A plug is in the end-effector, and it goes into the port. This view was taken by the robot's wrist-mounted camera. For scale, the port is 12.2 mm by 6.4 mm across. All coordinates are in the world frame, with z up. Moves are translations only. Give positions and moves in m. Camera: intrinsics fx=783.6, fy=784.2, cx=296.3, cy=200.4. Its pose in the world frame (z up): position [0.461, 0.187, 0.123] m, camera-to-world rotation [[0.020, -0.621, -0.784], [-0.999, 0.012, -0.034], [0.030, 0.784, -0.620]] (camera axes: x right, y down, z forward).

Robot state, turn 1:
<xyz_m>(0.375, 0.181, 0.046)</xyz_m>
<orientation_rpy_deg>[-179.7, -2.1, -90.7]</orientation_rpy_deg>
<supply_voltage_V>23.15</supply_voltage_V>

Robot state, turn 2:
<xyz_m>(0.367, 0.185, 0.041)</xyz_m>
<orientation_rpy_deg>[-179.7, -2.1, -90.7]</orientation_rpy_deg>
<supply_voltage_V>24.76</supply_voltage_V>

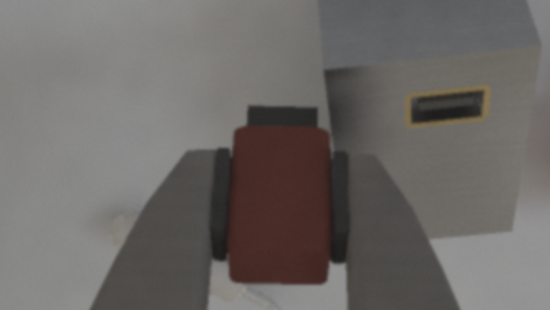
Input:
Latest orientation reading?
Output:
[-179.7, -2.1, -90.7]
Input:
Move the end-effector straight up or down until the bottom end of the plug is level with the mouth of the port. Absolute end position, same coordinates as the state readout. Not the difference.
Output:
(0.367, 0.185, 0.041)
